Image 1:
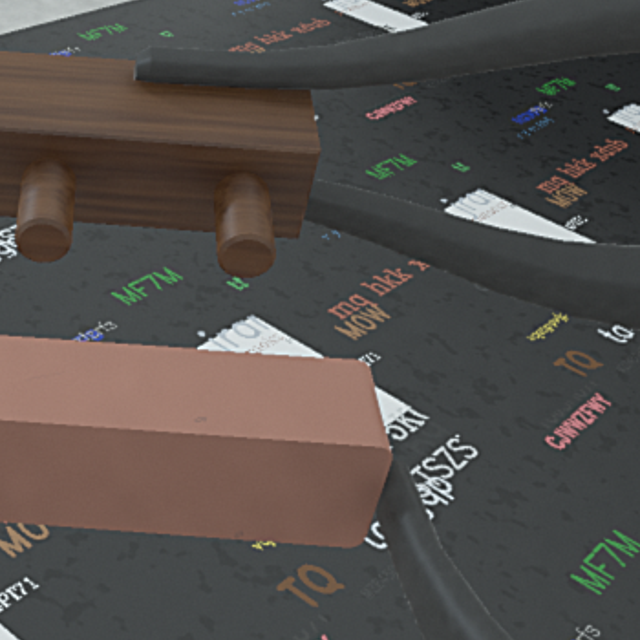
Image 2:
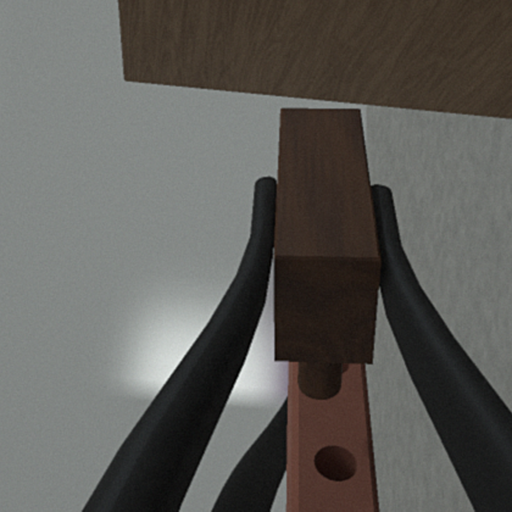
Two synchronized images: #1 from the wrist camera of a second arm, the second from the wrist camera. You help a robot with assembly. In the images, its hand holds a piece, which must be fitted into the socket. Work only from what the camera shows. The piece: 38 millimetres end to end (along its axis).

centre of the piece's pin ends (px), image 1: [144, 251]
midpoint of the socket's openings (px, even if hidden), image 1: [126, 390]
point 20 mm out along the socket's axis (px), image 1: [124, 296]
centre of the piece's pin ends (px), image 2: [318, 331]
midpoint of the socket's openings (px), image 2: [333, 408]
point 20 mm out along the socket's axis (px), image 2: [343, 339]
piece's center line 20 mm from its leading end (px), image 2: [320, 252]
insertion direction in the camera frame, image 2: [-0.04, 0.87, 0.50]
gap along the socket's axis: 23.7 mm
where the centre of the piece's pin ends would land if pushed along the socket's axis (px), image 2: [307, 414]
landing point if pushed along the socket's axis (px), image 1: [149, 359]
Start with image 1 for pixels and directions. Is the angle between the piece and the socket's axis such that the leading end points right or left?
left
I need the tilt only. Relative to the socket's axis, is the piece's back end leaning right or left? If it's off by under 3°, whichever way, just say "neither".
neither
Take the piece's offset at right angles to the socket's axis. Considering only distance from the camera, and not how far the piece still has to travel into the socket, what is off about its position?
It is too close to the camera
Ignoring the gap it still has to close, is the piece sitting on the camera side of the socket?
Yes
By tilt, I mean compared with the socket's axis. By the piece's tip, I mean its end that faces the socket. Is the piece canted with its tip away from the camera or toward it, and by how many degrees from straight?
Tip away from the camera, 4°
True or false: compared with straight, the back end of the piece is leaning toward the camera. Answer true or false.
true
